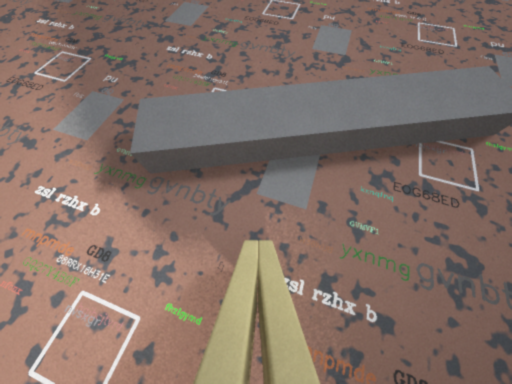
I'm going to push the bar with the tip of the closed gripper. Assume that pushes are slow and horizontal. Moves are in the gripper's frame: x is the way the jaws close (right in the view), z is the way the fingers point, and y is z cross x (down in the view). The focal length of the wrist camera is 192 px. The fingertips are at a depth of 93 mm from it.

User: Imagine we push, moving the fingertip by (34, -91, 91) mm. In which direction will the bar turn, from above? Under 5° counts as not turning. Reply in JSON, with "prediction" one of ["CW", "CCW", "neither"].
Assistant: {"prediction": "CW"}
